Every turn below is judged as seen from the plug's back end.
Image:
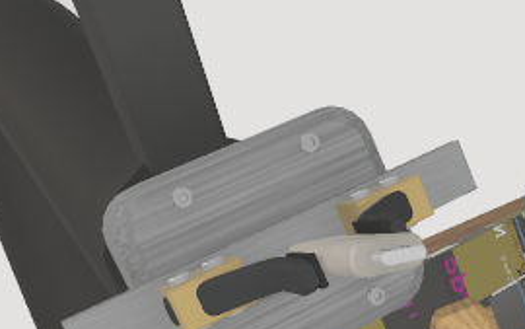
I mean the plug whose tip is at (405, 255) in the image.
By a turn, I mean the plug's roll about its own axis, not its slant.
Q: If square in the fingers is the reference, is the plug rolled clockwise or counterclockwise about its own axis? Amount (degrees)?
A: 14.7° counterclockwise
